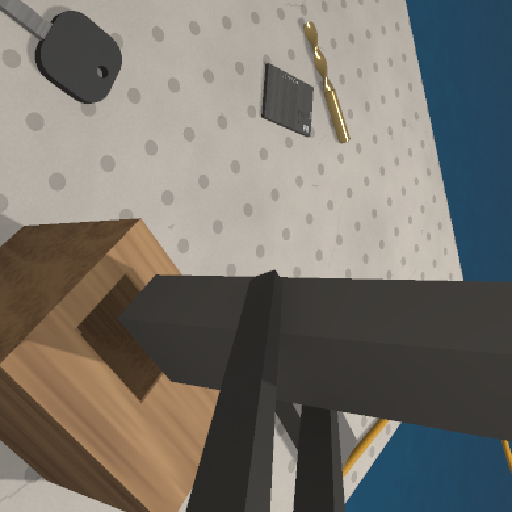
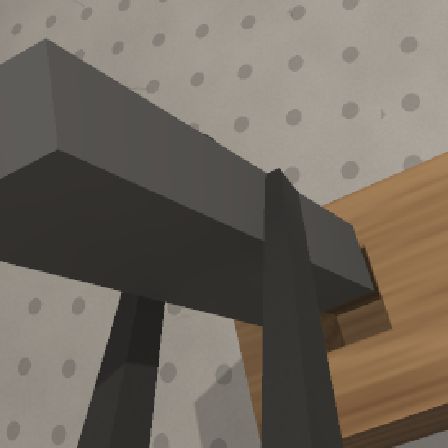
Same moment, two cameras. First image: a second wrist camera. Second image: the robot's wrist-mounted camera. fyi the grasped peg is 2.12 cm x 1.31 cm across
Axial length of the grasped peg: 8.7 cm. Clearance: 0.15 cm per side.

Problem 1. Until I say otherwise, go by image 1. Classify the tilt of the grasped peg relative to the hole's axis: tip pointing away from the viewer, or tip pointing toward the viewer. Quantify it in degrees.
0.0°
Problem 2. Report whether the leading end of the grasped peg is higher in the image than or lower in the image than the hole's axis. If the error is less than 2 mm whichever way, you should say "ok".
Higher
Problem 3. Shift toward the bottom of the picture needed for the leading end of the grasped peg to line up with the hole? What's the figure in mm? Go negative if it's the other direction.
+3
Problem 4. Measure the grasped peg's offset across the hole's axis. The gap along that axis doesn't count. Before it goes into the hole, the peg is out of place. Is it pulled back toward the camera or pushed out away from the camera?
Pushed out
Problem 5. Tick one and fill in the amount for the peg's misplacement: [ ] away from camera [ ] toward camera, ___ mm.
Away from camera, 4 mm
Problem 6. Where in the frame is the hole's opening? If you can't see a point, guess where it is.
(133, 337)
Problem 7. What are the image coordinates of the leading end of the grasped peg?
(163, 328)
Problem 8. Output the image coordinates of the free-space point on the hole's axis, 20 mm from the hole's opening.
(195, 345)
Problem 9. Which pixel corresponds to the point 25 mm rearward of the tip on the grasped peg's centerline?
(243, 336)
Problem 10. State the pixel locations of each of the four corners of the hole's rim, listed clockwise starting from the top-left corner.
(126, 273), (182, 345), (141, 401), (76, 329)
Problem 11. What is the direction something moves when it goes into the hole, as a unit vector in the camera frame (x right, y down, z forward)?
[-0.81, 0.06, 0.58]
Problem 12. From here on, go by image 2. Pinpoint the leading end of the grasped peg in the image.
(314, 277)
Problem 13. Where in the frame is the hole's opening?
(320, 308)
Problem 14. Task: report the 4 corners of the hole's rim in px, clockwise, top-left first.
(257, 290), (363, 246), (390, 328), (277, 370)
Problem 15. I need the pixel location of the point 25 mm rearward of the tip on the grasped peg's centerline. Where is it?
(254, 252)
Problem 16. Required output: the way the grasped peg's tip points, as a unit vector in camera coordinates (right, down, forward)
[0.46, 0.40, 0.79]
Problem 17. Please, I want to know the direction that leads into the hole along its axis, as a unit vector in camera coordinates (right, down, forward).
[0.46, 0.40, 0.79]
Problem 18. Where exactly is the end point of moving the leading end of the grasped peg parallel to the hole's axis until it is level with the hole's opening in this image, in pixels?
(322, 280)
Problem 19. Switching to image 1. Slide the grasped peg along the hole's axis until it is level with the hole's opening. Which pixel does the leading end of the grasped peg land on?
(151, 327)
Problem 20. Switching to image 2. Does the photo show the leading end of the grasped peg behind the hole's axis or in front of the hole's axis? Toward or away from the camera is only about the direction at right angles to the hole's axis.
Behind
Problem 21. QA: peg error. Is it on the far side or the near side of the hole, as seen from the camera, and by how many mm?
Far side, 1 mm
